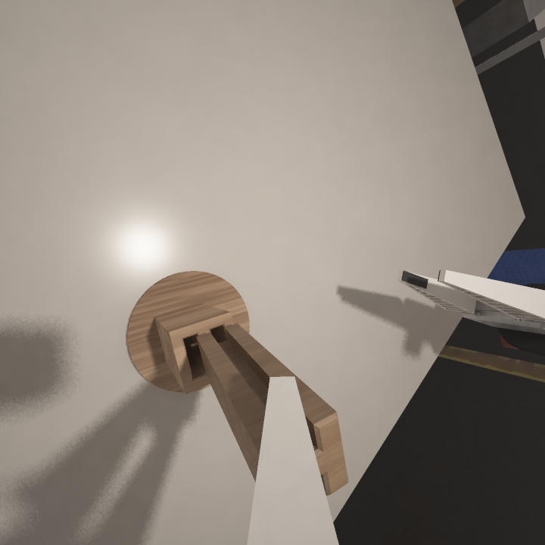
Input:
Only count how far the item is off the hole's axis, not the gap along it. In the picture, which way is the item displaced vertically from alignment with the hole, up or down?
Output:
Up
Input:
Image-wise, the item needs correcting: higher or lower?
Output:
Lower
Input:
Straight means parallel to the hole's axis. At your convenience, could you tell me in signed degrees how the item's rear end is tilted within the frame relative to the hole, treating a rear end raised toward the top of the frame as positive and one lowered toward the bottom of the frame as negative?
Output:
-6.6°
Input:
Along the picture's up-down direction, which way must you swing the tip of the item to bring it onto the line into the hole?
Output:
Downward
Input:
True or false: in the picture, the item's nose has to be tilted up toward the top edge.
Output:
False
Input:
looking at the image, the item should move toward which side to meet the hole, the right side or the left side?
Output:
the left side
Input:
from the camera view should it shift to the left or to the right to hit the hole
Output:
to the left
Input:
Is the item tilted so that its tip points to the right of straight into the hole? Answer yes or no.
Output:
yes
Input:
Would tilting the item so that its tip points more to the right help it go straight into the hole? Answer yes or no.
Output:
no
